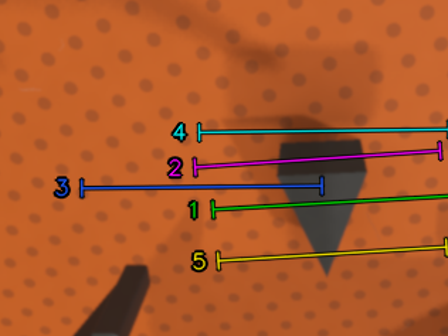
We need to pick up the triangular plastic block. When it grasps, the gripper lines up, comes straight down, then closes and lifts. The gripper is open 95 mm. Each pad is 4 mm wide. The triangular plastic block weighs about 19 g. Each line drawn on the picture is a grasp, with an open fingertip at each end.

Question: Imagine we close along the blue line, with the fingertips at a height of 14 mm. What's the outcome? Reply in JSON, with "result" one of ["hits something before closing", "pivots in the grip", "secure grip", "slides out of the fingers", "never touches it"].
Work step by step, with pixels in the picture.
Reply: Open fingertips: (81, 188) and (321, 185)
Way in: a finger hits the triangular plastic block at (338, 210).
Answer: {"result": "hits something before closing"}
